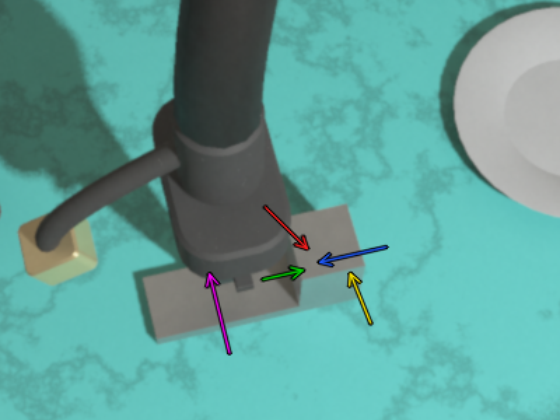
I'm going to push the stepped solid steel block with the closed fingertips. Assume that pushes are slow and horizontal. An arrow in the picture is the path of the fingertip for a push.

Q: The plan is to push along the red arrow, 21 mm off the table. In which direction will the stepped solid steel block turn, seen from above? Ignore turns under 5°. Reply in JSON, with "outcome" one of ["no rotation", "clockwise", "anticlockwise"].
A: {"outcome": "clockwise"}
